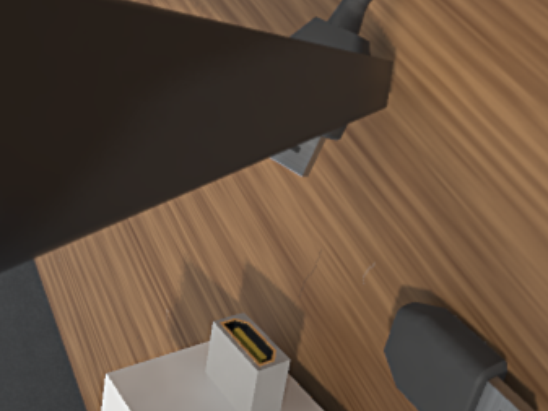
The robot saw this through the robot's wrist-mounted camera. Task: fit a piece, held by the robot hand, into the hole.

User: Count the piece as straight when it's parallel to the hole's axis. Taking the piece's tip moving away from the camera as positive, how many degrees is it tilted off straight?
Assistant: -12.9°

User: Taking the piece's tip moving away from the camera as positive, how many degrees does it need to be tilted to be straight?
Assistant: 12.9°

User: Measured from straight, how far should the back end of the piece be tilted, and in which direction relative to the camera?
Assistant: 12.9°, toward the camera

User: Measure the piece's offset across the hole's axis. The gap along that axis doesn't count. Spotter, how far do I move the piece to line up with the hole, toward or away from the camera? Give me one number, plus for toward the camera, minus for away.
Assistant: -1 mm

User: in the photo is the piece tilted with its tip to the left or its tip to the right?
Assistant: left

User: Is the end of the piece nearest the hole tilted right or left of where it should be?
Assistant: left

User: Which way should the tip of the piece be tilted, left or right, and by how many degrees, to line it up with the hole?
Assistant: Right, 15.5 degrees
